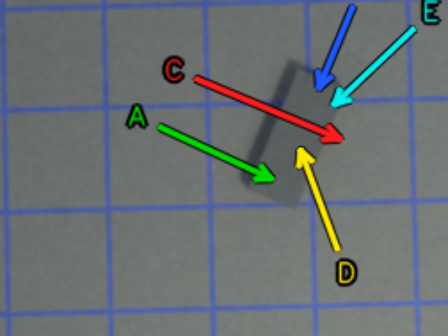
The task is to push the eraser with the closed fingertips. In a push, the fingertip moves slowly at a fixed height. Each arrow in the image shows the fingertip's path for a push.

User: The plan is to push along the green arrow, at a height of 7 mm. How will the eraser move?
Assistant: It slides, and turns counterclockwise by about 30° (seen from above).
